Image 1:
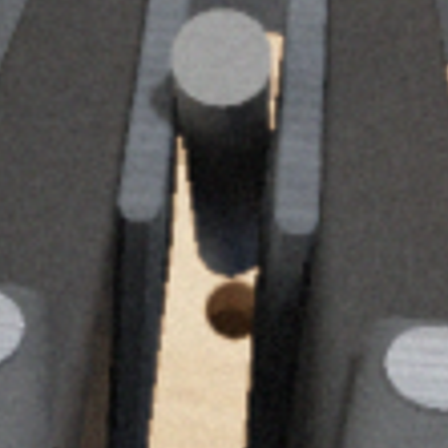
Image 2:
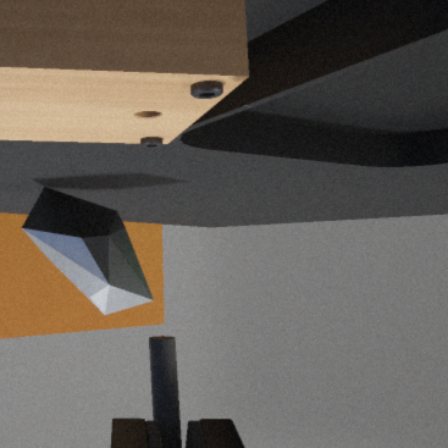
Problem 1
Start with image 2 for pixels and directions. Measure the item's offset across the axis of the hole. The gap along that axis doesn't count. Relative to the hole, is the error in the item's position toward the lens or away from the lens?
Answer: Toward the lens
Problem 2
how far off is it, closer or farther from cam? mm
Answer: closer, 3 mm
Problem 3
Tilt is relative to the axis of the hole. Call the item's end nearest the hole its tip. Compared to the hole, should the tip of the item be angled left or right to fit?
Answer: Right.
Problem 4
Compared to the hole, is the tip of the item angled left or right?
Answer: Left.
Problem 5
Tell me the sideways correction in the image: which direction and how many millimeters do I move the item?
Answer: Left, 2 mm
